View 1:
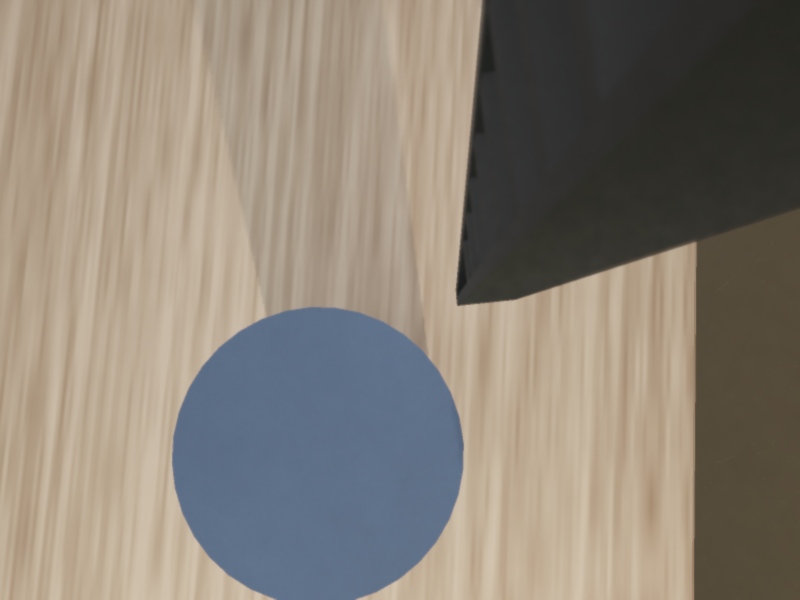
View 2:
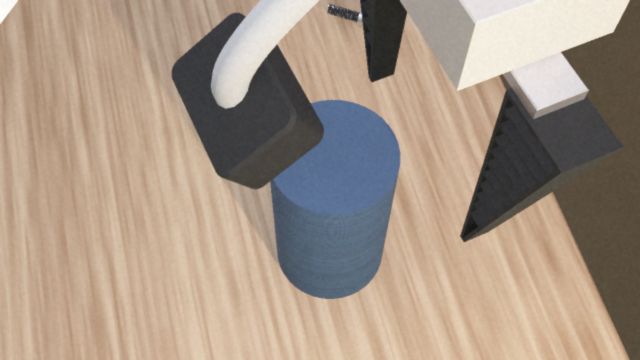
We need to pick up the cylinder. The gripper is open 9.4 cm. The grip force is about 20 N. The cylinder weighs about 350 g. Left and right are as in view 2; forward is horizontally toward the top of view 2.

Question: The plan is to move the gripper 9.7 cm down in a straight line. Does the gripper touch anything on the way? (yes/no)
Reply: yes
